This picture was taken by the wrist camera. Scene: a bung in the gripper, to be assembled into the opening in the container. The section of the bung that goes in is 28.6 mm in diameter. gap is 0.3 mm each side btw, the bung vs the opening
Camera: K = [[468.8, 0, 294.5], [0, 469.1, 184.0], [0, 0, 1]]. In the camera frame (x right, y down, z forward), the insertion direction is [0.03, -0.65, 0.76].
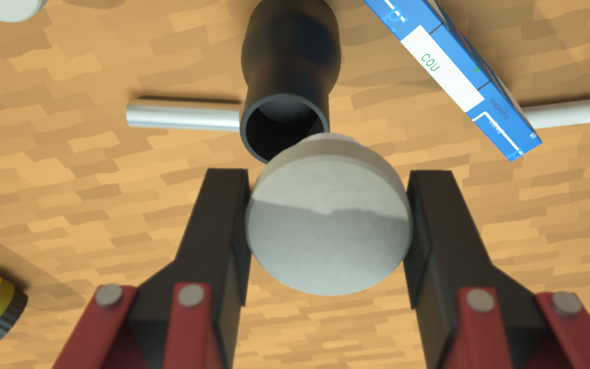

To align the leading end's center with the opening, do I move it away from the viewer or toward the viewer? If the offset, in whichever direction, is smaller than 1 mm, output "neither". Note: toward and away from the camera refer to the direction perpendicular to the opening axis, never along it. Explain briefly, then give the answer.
Leading end at [328, 175], opening at [284, 133]
Gap along the axis ≈ 37.2 mm
Pushed straight in, it lands at [326, 108]
Its miss has a component of 25.7 px toward the viewer
Scale that way ≈ 2.35 px/mm
Offset = 25.7 / 2.35 = 10.9 mm
Answer: away
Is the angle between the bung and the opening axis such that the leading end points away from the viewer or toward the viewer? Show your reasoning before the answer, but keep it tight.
If it were straight, the bung would be seen about 39° from end-on
It's seen about 27° from end-on
Its tail end leans 39 - 27 = 12° toward the viewer, so its leading end points away from the viewer
Answer: away
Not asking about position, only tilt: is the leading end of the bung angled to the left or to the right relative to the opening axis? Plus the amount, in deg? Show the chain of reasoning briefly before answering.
Leading end at [328, 175]
30 mm back along its center line: [327, 233]
If it were straight, that would be at [331, 252]
The difference has a component of 5.2 px to the left
At about 4.15 px/mm, that's 5.2 / 4.15 = 1.3 mm
Its tail end leans asin(1.3 / 30) = 2° that way, so its leading end points to the right
Answer: right, 2°
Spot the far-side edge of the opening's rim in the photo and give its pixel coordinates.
[284, 164]
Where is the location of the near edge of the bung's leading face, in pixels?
[331, 132]
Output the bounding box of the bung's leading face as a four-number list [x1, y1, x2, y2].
[283, 132, 375, 214]
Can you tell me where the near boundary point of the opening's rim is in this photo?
[284, 98]
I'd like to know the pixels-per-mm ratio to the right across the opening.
2.7
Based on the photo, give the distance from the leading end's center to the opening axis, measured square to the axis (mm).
18.4 mm
